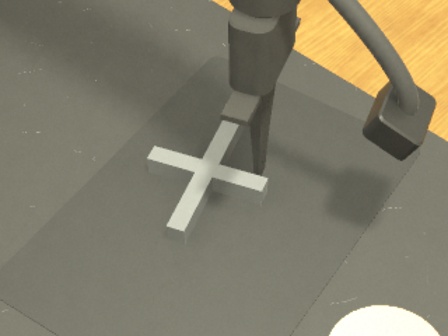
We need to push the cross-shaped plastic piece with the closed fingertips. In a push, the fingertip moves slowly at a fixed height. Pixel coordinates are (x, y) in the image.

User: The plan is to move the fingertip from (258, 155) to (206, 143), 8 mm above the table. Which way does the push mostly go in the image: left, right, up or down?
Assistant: left

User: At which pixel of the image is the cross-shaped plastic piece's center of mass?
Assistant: (207, 175)

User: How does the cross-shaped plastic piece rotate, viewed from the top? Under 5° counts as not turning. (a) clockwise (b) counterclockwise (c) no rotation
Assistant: b
